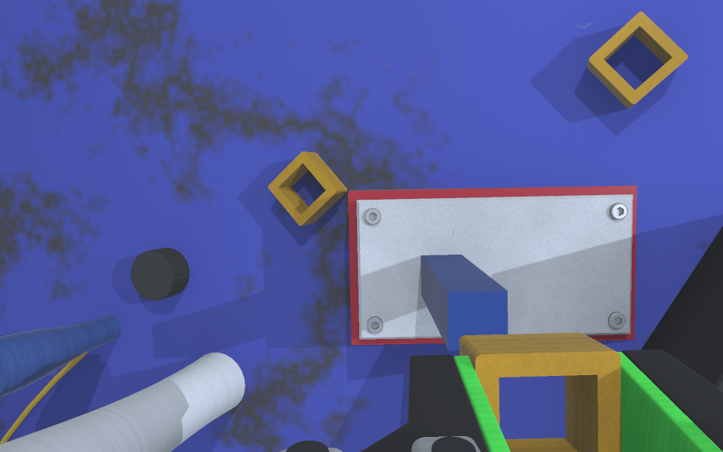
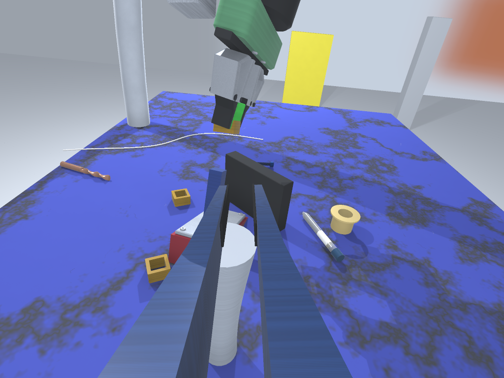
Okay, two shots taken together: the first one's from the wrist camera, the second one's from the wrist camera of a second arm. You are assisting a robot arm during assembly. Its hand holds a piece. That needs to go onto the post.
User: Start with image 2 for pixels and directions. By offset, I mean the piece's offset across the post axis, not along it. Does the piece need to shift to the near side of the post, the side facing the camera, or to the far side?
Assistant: far
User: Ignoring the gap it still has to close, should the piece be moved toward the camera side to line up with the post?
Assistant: No
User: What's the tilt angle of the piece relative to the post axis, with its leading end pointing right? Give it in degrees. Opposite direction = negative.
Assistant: 2.2
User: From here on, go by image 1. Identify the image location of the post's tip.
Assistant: (477, 320)
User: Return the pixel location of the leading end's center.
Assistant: (522, 396)
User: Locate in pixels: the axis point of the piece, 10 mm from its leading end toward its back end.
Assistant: (542, 418)
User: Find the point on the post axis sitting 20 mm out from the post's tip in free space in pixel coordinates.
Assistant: (497, 345)
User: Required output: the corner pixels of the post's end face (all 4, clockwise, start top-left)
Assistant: (447, 291), (507, 290), (507, 349), (448, 350)
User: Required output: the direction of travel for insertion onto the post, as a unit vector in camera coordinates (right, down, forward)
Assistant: [0.01, -0.08, 1.00]
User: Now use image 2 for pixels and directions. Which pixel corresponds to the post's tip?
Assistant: (218, 169)
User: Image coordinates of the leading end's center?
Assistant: (226, 132)
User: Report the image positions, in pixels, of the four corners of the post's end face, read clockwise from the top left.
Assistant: (209, 169), (214, 167), (226, 169), (222, 172)
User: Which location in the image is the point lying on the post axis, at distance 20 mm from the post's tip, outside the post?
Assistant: (220, 150)
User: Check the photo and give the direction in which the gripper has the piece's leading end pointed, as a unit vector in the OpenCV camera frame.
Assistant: [-0.12, 0.97, 0.22]
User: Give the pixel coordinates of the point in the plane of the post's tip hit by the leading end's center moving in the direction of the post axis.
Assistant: (221, 170)
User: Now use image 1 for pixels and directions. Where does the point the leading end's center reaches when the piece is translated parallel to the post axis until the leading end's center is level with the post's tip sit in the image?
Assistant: (477, 334)
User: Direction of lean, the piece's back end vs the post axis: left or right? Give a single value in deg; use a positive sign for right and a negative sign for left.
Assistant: 1.3
